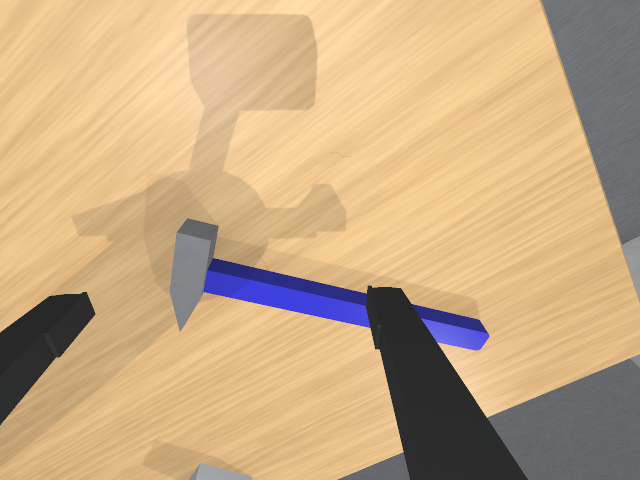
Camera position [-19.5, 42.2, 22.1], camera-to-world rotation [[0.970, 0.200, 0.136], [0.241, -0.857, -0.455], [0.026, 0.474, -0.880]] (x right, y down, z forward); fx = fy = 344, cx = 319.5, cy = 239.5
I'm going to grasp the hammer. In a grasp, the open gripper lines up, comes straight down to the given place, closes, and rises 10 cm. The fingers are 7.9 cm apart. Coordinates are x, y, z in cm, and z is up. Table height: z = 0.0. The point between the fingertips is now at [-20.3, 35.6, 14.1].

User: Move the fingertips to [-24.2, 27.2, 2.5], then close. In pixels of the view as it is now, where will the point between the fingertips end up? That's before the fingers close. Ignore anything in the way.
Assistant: [192, 279]

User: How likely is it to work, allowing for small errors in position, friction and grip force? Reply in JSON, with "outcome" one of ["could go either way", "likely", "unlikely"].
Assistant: {"outcome": "unlikely"}

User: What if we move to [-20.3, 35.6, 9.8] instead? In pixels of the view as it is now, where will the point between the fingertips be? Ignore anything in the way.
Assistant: [251, 232]

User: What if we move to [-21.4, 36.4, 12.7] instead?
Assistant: [207, 245]
